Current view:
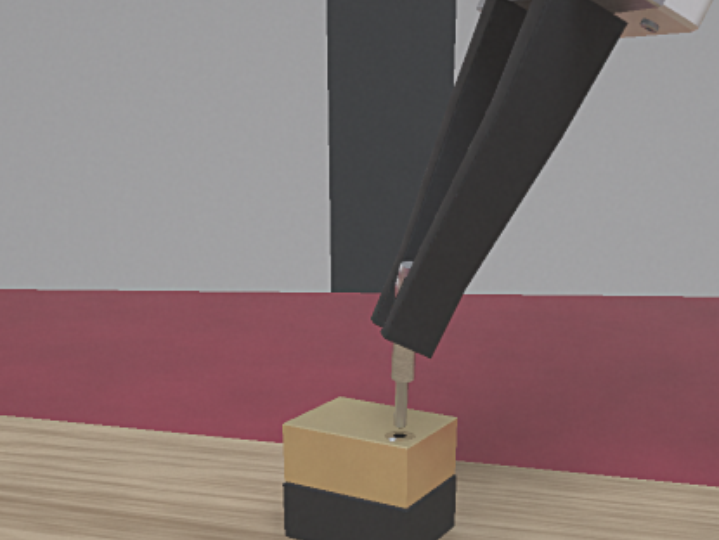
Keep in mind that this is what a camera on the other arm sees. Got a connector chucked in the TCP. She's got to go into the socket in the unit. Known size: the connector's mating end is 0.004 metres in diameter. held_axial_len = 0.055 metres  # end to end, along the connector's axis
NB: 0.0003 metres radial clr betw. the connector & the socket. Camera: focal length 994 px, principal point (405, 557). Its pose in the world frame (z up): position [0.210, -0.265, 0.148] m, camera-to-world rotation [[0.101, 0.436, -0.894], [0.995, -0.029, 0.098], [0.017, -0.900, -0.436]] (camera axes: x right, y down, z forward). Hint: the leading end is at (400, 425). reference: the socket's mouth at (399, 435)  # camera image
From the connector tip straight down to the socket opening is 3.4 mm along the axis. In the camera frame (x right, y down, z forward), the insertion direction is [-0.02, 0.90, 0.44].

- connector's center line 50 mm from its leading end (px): (408, 280)
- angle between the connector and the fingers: 29°
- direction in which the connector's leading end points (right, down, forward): [-0.05, 0.77, 0.64]
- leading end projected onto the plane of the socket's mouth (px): (399, 435)
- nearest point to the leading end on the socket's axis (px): (399, 425)
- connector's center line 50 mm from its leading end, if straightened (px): (402, 267)

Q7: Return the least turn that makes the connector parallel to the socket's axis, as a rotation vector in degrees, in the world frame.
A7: [1, -14, 0]

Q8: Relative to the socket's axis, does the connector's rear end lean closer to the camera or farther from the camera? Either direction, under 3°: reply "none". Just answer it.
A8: closer

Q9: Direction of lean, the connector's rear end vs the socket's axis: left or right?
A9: right

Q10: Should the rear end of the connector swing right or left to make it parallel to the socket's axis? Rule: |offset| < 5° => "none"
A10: none

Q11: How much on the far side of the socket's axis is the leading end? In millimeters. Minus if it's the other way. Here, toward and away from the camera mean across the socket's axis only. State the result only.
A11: 0.0

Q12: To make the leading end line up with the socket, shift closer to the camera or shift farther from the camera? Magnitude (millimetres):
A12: 0.0 mm

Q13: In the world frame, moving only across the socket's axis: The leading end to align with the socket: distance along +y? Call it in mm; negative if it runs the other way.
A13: 0.0

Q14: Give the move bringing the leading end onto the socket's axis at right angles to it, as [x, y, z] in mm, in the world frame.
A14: [0.0, 0.0, 0.0]
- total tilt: 14°
